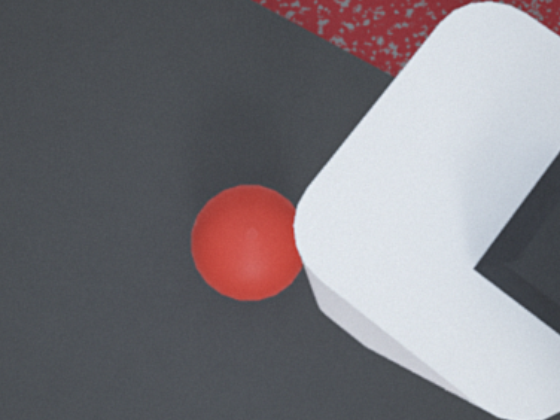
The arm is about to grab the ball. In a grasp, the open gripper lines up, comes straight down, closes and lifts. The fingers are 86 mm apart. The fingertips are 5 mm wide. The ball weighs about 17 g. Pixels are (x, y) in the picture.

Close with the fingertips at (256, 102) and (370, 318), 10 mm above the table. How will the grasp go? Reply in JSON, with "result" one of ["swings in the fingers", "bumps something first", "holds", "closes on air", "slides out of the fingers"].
{"result": "closes on air"}
